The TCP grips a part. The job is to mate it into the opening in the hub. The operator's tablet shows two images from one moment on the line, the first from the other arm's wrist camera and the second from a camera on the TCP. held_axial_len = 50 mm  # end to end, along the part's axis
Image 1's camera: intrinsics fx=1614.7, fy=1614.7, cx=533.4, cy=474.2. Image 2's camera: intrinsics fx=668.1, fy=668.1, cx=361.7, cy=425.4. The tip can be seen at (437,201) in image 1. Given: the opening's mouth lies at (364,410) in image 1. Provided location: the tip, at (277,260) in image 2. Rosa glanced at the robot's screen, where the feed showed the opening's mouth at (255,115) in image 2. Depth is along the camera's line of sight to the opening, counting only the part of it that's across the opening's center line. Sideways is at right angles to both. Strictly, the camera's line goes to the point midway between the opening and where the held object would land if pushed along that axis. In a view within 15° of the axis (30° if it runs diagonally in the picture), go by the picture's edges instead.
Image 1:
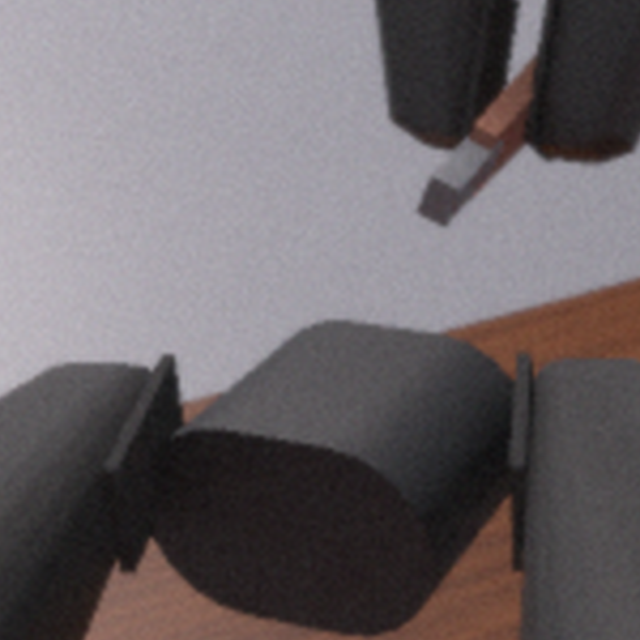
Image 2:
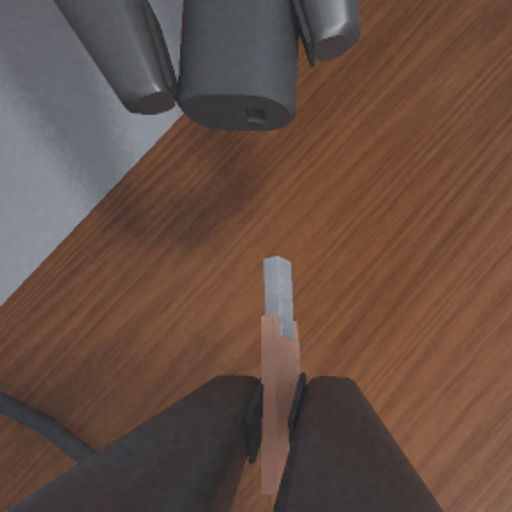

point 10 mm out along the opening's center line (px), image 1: (427,347)
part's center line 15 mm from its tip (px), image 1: (494,139)
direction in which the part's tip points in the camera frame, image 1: [-0.27, 0.49, -0.83]
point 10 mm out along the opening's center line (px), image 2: (252,178)
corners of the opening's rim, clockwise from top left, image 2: (243,108), (262,109), (267,122), (248,121)
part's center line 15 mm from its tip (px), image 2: (281,362)
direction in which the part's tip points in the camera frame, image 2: [-0.05, -1.00, 0.07]
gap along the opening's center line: 24.3 mm
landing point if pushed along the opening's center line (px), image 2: (284,98)
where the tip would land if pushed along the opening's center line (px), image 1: (284,327)
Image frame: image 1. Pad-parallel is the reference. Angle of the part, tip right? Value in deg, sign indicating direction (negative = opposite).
+4
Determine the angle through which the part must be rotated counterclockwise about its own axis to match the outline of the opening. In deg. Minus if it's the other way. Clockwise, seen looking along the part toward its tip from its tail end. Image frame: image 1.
-24
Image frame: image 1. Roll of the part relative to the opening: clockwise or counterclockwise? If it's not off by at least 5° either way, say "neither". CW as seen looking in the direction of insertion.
counterclockwise
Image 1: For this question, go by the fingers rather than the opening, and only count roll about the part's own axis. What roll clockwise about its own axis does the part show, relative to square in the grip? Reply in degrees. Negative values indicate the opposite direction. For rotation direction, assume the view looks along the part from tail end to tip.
-25
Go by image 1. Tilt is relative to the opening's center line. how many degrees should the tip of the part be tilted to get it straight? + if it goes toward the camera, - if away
-3°
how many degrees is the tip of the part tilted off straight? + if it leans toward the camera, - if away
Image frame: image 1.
+3°
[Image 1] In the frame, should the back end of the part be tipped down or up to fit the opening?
down
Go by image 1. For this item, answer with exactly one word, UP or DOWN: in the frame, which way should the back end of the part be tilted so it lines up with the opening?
DOWN
